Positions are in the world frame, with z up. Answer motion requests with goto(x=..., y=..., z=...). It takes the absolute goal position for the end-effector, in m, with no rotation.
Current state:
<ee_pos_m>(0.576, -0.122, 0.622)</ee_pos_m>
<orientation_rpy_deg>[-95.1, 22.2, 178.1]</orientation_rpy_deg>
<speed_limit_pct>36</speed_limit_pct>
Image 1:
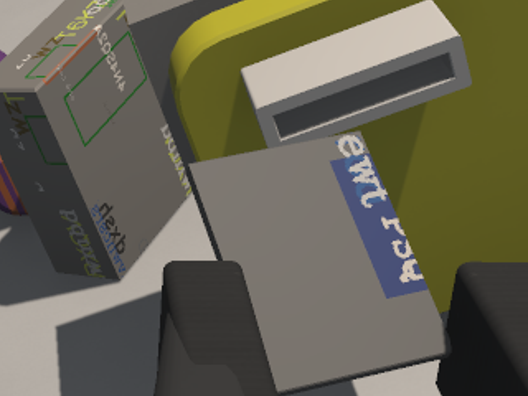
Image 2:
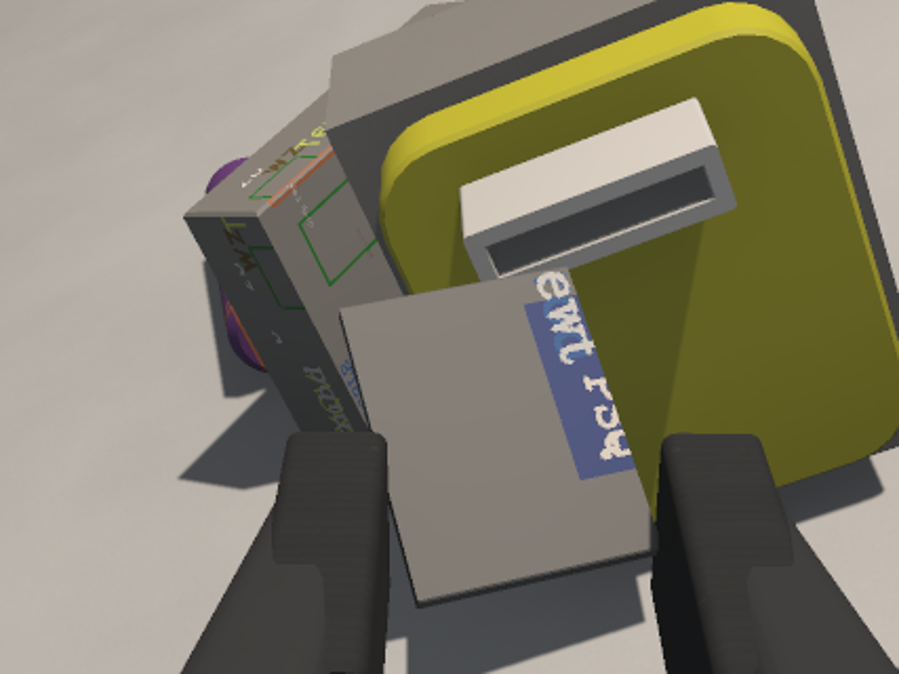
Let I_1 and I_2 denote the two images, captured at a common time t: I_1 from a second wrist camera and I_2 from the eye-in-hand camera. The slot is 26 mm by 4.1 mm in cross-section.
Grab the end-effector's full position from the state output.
(0.576, -0.122, 0.622)

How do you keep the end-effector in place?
goto(x=0.576, y=-0.122, z=0.622)
